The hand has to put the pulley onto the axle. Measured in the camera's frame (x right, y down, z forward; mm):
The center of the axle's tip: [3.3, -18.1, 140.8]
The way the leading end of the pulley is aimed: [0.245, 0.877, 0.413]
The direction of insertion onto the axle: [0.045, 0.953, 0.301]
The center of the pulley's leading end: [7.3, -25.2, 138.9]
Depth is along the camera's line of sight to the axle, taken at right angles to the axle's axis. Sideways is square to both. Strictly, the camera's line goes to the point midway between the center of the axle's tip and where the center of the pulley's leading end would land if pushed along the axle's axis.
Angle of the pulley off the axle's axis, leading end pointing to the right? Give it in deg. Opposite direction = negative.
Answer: 11

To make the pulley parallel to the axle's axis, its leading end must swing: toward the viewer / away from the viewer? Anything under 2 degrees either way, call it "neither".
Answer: Toward

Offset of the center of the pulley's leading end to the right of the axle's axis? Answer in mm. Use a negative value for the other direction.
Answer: 4.2

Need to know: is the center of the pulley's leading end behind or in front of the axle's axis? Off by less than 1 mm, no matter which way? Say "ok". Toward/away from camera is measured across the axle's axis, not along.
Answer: ok
